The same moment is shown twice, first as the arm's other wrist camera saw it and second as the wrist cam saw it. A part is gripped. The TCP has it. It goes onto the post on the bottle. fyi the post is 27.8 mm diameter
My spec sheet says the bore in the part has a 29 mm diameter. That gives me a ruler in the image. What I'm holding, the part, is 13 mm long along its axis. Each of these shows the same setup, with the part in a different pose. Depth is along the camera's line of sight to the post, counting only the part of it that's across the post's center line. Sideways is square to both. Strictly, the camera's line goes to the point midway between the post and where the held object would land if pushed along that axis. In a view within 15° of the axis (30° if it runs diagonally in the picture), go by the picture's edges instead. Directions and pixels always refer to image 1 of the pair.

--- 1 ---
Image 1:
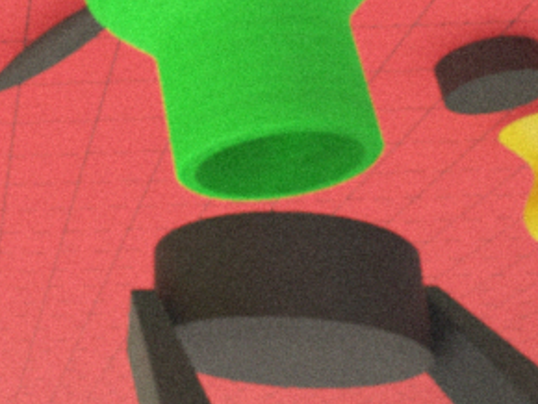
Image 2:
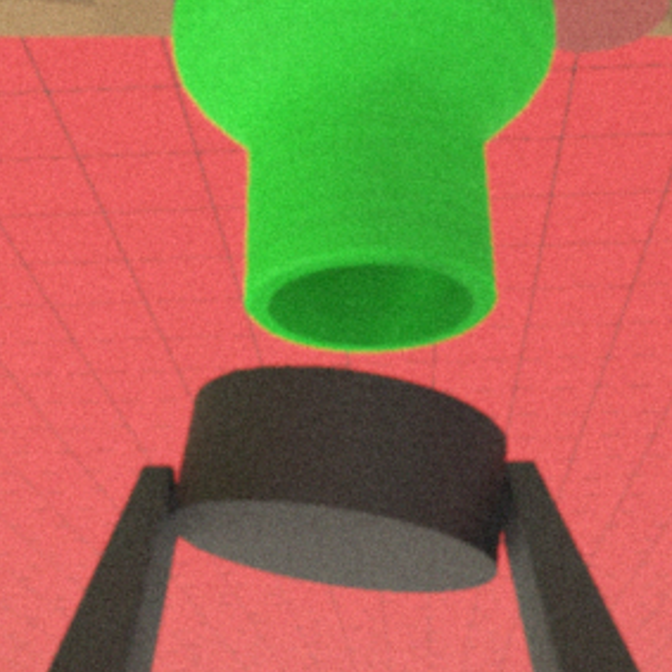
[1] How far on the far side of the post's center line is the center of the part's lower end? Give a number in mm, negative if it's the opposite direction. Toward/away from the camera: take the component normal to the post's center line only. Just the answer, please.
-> -1
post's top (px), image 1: [278, 166]
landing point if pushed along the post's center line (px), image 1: [261, 165]

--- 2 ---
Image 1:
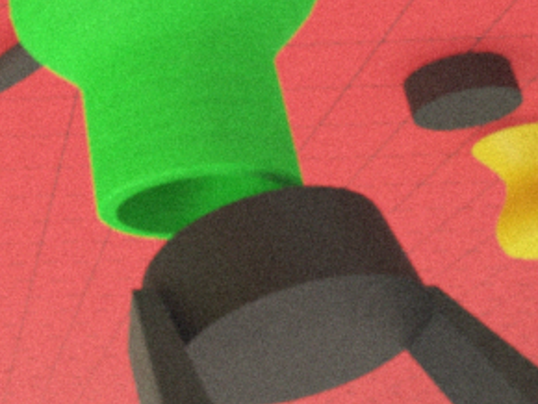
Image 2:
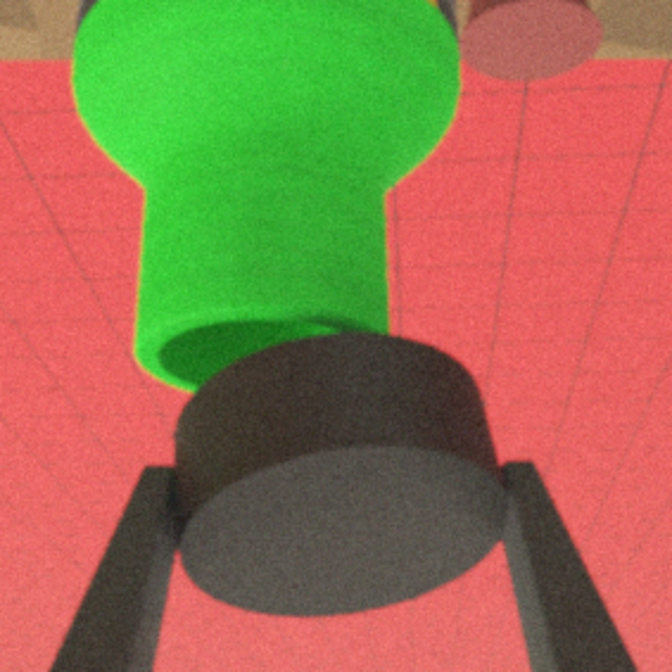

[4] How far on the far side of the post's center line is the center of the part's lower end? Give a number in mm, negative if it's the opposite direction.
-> 3
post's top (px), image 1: [199, 206]
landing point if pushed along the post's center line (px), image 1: [249, 207]

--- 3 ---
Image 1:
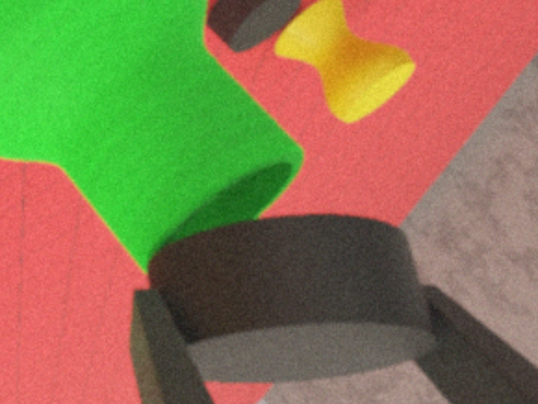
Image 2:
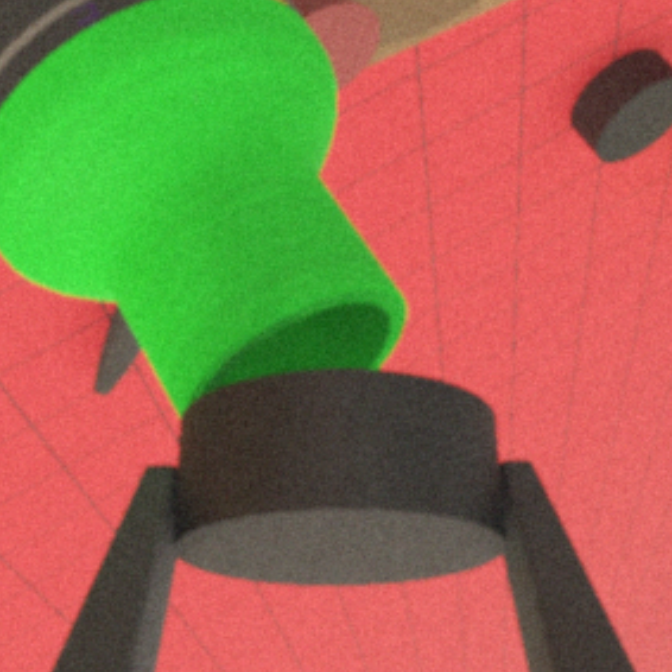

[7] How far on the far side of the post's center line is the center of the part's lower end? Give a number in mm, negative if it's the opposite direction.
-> -2
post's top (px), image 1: [226, 216]
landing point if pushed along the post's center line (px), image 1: [230, 208]

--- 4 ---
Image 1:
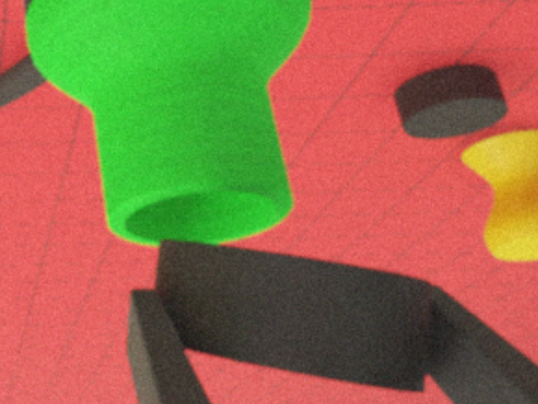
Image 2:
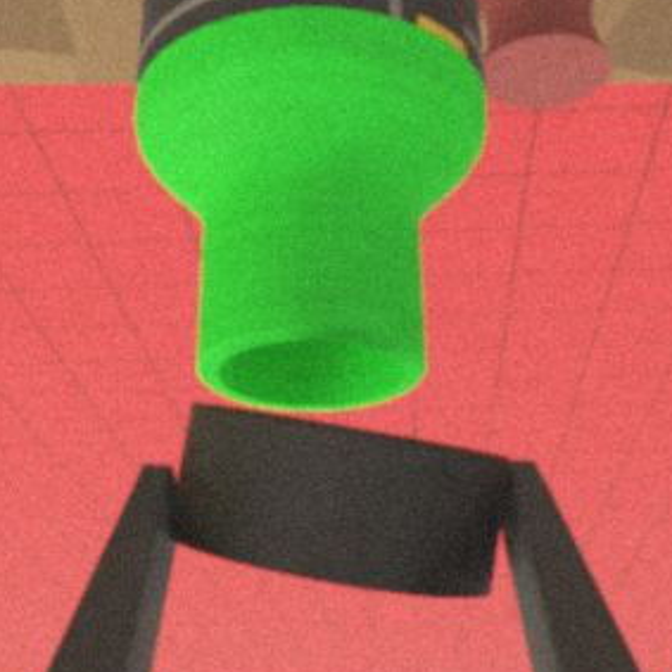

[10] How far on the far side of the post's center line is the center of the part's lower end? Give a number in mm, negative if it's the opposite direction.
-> -17
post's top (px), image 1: [199, 218]
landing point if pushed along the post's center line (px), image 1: [268, 169]
